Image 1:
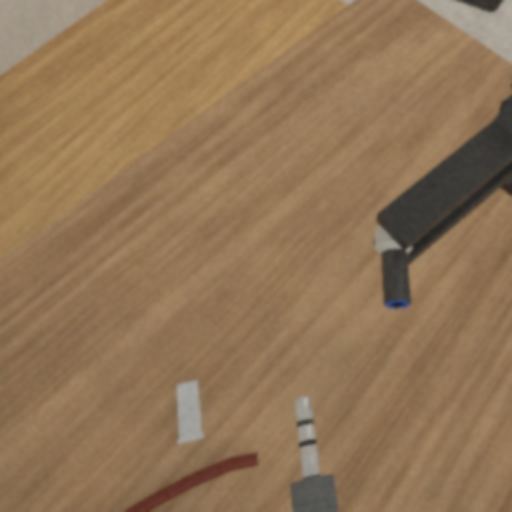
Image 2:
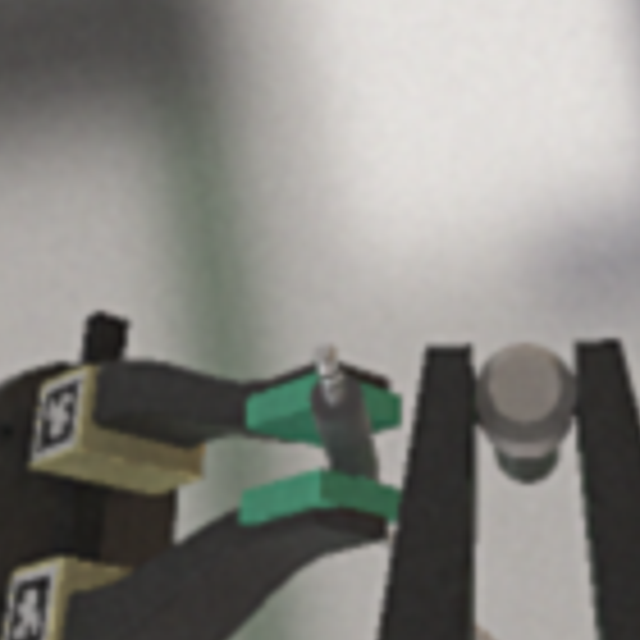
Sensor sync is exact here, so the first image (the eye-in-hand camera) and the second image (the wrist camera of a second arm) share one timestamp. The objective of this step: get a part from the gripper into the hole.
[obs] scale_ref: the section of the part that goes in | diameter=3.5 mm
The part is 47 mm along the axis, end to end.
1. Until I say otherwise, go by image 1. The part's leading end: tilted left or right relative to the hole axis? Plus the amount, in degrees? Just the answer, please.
10° left

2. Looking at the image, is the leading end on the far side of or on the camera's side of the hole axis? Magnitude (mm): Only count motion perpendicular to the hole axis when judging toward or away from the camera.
30.8 mm to the camera's side

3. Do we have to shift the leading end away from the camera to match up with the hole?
Yes

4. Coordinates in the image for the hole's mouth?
(397, 304)

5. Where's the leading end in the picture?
(302, 397)

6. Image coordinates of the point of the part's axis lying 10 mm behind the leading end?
(309, 454)

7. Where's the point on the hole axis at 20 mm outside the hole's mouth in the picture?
(402, 383)

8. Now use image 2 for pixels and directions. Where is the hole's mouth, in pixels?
(527, 451)

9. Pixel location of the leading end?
(324, 351)

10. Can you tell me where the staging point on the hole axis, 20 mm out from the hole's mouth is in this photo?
(529, 494)

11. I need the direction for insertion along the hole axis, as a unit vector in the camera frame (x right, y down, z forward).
[-0.06, -0.54, -0.84]

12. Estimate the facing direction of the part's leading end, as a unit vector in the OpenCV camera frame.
[-0.06, -0.68, -0.73]

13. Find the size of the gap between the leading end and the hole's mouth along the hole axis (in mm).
28.8

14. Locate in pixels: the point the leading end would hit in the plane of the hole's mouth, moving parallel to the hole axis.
(293, 275)

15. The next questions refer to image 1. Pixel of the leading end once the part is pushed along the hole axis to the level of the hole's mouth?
(307, 262)
